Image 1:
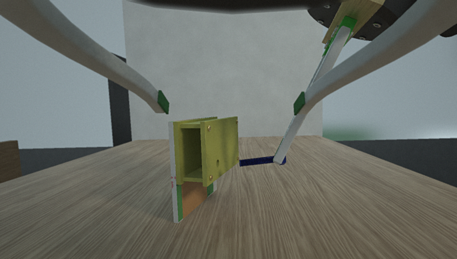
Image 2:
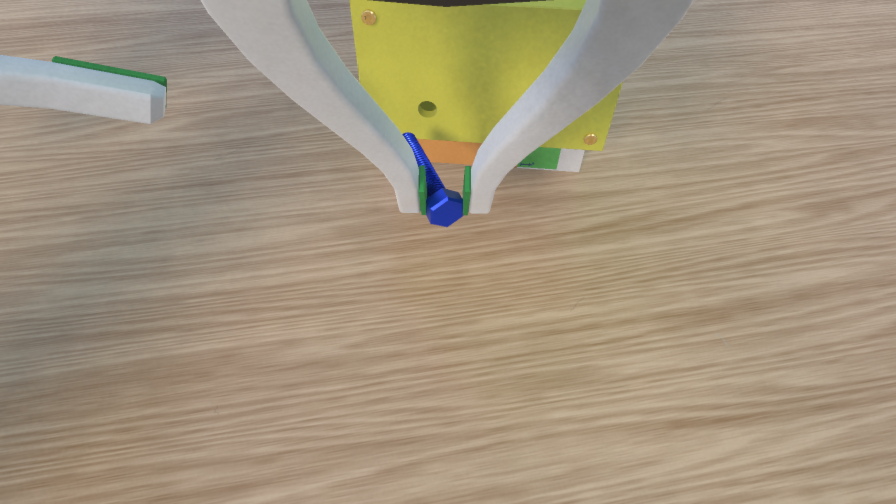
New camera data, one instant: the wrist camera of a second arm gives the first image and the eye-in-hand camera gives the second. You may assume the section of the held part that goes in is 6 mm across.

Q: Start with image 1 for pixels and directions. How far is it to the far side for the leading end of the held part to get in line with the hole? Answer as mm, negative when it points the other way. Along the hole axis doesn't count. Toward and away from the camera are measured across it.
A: 4.5

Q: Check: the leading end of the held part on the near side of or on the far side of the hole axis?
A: Near side

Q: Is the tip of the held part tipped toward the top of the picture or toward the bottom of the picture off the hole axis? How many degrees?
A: Down, 9°

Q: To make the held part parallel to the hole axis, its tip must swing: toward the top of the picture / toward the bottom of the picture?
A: Up

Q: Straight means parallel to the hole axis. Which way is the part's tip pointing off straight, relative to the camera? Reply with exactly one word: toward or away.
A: toward

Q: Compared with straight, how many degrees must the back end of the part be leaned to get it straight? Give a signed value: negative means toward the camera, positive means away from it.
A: -24°
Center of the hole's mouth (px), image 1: (217, 163)
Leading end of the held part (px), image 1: (239, 163)
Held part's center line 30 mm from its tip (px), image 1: (276, 159)
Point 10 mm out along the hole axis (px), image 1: (229, 163)
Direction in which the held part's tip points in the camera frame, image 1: [-0.99, 0.10, -0.13]
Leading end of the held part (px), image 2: (406, 140)
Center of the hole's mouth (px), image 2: (427, 109)
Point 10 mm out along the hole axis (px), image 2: (423, 127)
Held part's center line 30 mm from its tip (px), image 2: (439, 198)
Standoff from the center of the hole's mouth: 20.0 mm
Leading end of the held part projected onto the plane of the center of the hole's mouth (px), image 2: (414, 103)
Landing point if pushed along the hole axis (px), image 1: (215, 162)

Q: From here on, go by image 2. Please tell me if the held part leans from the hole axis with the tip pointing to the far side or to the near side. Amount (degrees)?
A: Far side, 9°

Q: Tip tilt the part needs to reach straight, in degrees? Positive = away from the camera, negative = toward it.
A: -9°

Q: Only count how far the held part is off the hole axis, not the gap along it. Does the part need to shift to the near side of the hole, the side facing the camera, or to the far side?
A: far

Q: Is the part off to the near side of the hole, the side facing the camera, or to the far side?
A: near
